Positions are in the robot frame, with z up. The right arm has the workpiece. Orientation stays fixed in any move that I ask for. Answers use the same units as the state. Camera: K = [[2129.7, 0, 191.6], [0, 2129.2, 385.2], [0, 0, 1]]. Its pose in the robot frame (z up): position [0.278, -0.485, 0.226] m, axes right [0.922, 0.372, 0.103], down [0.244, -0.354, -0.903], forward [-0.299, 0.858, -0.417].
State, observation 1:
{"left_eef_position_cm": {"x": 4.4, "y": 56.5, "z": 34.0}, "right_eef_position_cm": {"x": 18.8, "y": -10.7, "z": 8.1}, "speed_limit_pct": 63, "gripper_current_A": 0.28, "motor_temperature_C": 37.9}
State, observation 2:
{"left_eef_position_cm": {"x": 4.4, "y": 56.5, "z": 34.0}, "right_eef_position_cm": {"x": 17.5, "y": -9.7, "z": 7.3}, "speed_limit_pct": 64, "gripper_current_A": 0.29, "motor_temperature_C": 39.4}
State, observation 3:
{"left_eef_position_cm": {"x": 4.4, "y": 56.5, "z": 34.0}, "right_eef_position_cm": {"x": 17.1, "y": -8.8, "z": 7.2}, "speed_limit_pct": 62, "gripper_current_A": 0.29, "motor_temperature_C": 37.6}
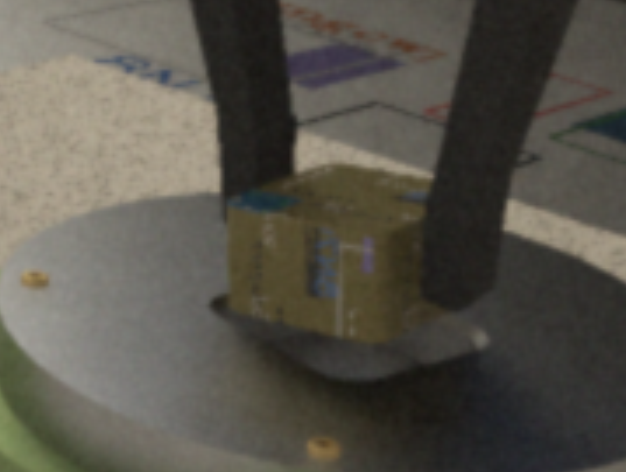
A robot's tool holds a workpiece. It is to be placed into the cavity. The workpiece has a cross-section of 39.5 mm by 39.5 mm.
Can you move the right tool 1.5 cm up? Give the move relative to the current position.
{"x": 0.0, "y": 0.0, "z": 1.5}
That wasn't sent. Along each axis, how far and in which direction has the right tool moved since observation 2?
{"x": -0.4, "y": 0.9, "z": -0.1}
